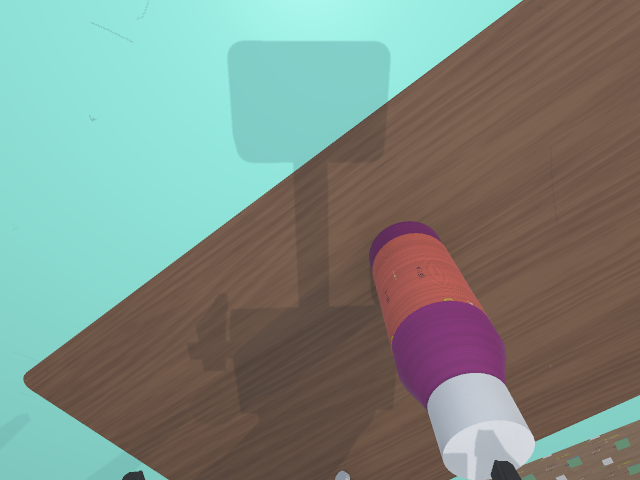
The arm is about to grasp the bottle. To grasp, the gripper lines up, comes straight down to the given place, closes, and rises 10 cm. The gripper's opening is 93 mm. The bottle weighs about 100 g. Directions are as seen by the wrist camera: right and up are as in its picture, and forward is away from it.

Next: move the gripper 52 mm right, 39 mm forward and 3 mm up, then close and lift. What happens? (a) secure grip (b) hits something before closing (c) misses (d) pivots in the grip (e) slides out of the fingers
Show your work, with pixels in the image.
Open fingertips: (335, 406) and (591, 399)
Their height above the table: 100 mm
Way in: clear.
The fingers overlap it by 23 mm from their tips.
Width at the pads: 29 mm
Once gripped, the pads press on it about 25° from head-on.
Weight: about 100 g
Center of mass: (430, 313), 5 mm horizontally from the middle of where it's gripped
The pads can hold that.
Answer: a

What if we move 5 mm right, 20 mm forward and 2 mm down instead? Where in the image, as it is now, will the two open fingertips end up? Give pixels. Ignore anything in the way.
(187, 445) and (480, 437)

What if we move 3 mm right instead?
(157, 477) and (504, 467)

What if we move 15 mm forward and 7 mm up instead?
(166, 424) and (471, 416)

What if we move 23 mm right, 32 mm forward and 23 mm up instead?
(251, 358) and (520, 351)
